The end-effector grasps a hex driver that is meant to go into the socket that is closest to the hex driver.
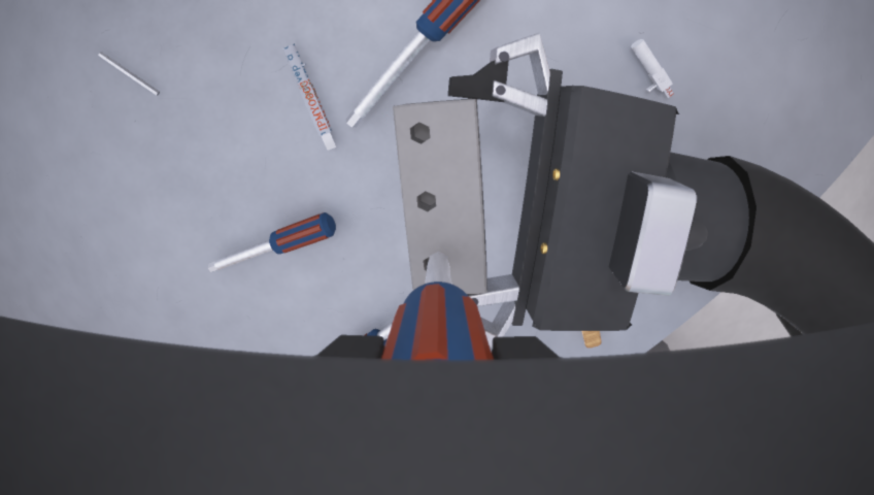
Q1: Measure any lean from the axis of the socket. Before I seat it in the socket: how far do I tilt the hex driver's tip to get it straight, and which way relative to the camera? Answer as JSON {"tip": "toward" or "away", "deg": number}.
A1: {"tip": "toward", "deg": 13}
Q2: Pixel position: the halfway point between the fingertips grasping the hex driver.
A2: [437, 365]
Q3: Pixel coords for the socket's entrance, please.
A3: [432, 264]
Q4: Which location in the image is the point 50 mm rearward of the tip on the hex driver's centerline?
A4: [438, 289]
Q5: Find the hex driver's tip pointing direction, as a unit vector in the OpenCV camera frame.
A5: [0.01, -0.15, 0.99]
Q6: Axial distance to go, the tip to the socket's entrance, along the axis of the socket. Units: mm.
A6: 3.6 mm
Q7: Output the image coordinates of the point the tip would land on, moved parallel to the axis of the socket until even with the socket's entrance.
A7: [439, 258]
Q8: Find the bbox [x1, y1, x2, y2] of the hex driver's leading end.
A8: [430, 252, 446, 269]
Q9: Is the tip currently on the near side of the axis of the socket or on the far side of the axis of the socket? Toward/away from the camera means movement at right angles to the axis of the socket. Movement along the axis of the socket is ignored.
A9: Near side
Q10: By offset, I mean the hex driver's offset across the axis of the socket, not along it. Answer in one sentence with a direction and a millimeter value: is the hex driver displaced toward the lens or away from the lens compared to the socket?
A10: It is displaced 4.2 mm toward the lens.
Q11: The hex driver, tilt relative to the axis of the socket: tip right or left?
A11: Left
